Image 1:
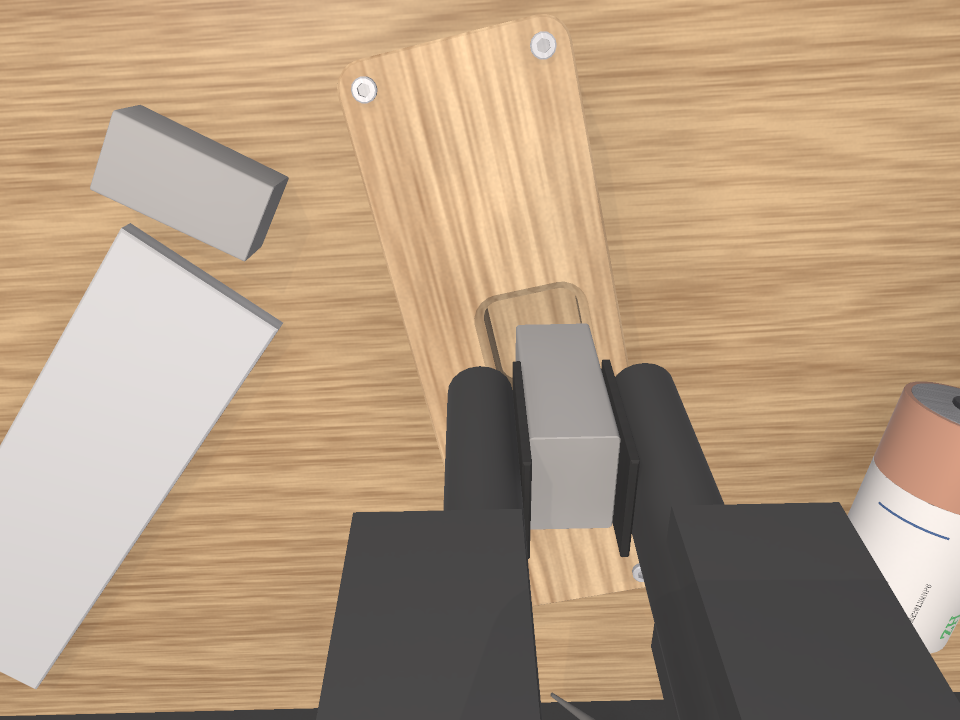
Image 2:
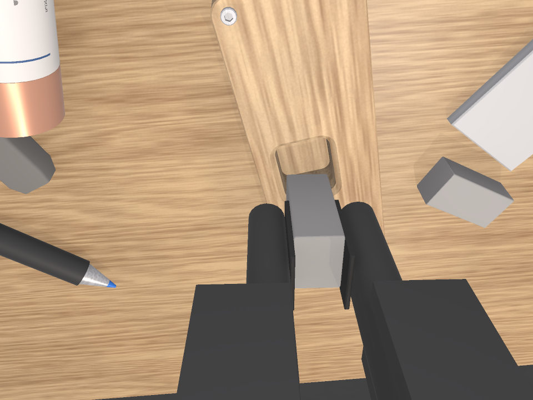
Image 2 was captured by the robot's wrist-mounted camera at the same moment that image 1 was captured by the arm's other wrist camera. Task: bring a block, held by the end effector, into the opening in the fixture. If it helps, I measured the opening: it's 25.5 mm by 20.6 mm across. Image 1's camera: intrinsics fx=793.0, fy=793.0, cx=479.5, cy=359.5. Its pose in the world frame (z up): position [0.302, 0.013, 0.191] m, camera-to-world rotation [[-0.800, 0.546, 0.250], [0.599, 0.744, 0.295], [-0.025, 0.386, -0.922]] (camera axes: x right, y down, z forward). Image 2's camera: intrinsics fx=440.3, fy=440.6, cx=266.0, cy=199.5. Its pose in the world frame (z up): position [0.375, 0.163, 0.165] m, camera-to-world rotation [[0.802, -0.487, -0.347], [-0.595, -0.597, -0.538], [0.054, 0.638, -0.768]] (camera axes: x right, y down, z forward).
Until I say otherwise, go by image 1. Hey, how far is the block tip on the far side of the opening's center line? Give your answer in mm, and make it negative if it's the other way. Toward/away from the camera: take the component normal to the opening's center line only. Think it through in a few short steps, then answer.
Image 1: tip at (551, 365), opening at (539, 351)
Image 2: tip at (306, 197), opening at (307, 172)
Let g be the gap along the axis, d the offset away from image 1's camera, and s the offset to the right in image 1
s ≈ 2.1 mm
In image 1 it looks 3.0 mm out along the axis: 0.38 g + 0.93 d - 0.01 s = 3.0
In image 2 it looks 9.0 mm out along the axis: 0.6 g - 0.8 d - 0.06 s = 9.0
Solving: g = 12.6 mm, d = -1.9 mm
=> -1.9
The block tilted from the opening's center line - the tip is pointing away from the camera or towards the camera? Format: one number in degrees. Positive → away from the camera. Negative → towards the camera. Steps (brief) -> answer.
If it were straight, the block would be seen about 23° from end-on
It's seen about 32° from end-on
Its back end leans 32 - 23 = 9° away from the camera, so its tip points towards the camera
=> -9
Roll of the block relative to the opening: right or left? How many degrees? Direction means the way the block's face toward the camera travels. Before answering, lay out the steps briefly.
Across its tip, its midline runs from (515, 366) to (586, 364)
Matched to the opening, that would run from (516, 372) to (586, 358)
So it's rolled about 12° right
=> right, 12 deg
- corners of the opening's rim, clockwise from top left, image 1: (480, 307), (575, 287), (596, 394), (505, 412)
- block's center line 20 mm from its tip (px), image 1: (561, 423)
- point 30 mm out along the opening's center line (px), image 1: (546, 413)
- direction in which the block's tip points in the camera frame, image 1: [-0.01, -0.52, 0.86]
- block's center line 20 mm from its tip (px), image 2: (311, 229)
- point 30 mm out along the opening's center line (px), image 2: (318, 225)
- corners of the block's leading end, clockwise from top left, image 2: (286, 174), (327, 173), (324, 219), (286, 220)
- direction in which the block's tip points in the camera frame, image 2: [-0.01, -0.52, 0.86]
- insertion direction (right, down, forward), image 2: [-0.05, -0.64, 0.77]
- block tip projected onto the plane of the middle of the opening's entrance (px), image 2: (302, 176)
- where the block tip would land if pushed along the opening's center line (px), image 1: (547, 342)
